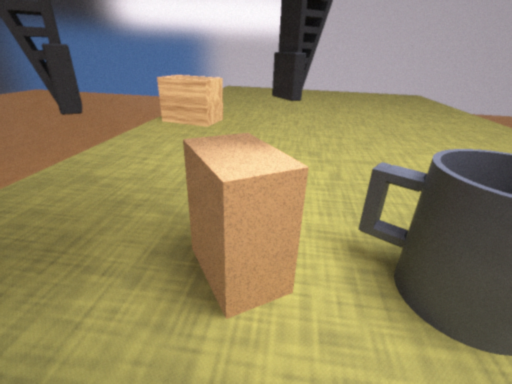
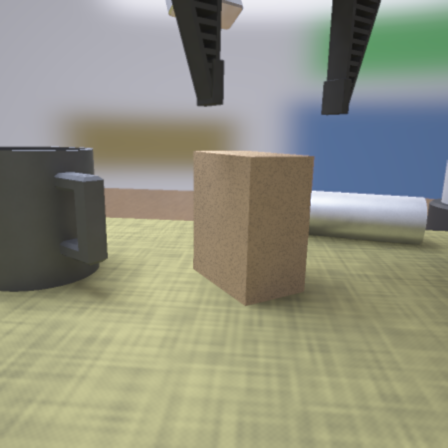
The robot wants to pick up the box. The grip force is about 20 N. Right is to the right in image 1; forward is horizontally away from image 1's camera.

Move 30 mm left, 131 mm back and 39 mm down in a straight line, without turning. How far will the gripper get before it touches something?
All the way
